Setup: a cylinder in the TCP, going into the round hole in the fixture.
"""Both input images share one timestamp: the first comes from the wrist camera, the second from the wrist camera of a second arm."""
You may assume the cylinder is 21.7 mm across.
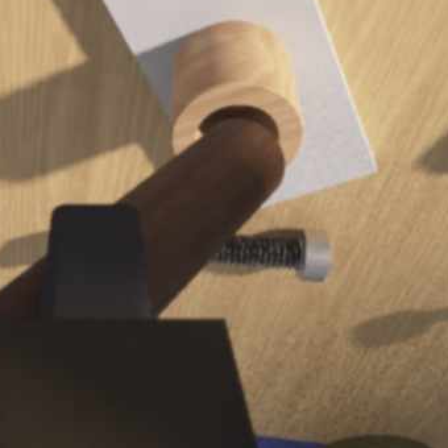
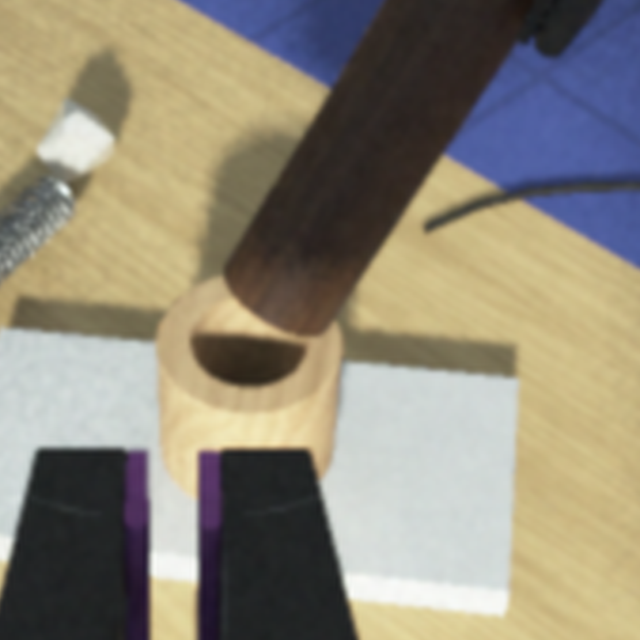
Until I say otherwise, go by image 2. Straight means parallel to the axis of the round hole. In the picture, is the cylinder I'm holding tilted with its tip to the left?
Yes
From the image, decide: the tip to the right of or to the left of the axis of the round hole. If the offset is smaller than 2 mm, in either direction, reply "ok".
right
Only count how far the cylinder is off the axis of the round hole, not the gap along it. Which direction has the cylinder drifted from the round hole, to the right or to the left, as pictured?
It has drifted to the right.
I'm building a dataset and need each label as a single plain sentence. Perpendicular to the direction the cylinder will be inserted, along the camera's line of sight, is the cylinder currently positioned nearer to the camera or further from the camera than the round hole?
It is positioned nearer to the camera.
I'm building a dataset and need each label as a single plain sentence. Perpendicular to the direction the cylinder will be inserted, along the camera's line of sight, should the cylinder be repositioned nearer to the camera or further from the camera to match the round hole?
It should be repositioned further from the camera.
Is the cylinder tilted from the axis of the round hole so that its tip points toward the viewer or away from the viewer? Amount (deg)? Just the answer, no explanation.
17° toward
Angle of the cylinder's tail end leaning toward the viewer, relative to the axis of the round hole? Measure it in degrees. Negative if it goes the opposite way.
-17
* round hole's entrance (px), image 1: [236, 138]
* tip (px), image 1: [242, 161]
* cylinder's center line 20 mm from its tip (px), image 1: [207, 192]
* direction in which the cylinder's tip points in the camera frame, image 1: [0.53, -0.40, 0.75]
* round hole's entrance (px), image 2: [249, 341]
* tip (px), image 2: [277, 296]
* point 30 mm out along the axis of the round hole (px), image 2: [251, 229]
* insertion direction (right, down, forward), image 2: [0.02, 0.58, 0.81]
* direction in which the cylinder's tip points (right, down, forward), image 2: [-0.44, 0.70, 0.57]
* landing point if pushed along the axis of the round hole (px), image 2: [274, 354]
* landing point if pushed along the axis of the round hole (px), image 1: [238, 121]
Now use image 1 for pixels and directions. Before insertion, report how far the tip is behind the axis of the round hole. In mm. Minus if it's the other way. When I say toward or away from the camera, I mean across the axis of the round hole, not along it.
-5.5
